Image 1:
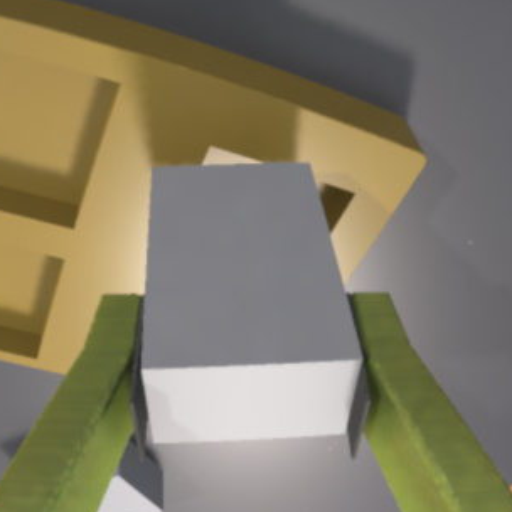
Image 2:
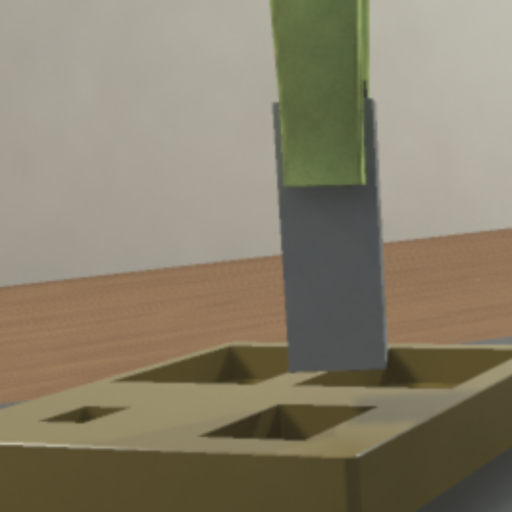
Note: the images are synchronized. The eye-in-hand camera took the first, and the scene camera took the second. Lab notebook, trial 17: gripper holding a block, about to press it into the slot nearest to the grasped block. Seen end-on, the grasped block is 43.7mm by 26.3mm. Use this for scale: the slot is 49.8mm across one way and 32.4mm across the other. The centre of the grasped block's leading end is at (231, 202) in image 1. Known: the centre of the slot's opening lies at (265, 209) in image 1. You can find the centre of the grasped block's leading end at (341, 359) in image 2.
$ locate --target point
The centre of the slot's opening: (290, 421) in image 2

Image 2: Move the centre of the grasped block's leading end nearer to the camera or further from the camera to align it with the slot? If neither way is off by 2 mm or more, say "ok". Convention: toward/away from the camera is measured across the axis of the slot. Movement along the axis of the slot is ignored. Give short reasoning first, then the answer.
Image 2: tip at (341, 359), slot at (290, 421)
Image 1: tip at (231, 202), slot at (265, 209)
Let g be the gap along the axis, d the offset away from image 2's camera, and s the offset to the right in image 2
s ≈ 15.3 mm
In image 2 it looks 16.8 mm out along the axis: 0.98 g + 0.18 d = 16.8
In image 1 it looks -9.2 mm across the axis (right is positive): -1.0 d + 0.1 s = -9.2
Solving: g = 15.2 mm, d = 10.7 mm
So: Nearer

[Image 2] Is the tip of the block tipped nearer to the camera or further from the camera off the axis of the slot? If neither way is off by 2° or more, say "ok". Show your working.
If it were straight, the block would be seen about 82° from end-on
It's seen about 82° from end-on
Its tail end leans 82 - 82 = 0°
So: ok

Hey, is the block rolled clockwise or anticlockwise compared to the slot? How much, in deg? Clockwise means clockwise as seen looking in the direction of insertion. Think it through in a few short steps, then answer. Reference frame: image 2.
Across its tip, its midline runs from (295, 361) to (386, 357)
Matched to the slot, that would run from (299, 358) to (383, 360)
So it's rolled about 22° anticlockwise
So: 22° anticlockwise

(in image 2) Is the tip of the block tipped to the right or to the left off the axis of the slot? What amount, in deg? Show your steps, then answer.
Tip at (341, 359)
30 mm back along its center line: (335, 254)
If it were straight, that would be at (335, 254)
The difference has a component of 0.0 px to the right
At about 3.54 px/mm, that's 0.0 / 3.54 = 0.0 mm
Its tail end leans asin(0.0 / 30) = 0° that way
So: 0°
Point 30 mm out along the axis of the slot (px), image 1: (275, 272)
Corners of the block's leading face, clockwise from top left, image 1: (151, 166), (309, 161), (303, 235), (158, 240)
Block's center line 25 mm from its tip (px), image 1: (236, 258)
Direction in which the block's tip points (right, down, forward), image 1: [-0.05, -0.70, 0.71]
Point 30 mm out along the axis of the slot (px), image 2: (284, 314)
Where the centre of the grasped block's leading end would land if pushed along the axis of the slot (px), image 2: (344, 411)
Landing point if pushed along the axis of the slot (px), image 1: (228, 173)

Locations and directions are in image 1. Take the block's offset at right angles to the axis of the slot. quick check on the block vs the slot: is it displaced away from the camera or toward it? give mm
toward the camera, 15.9 mm
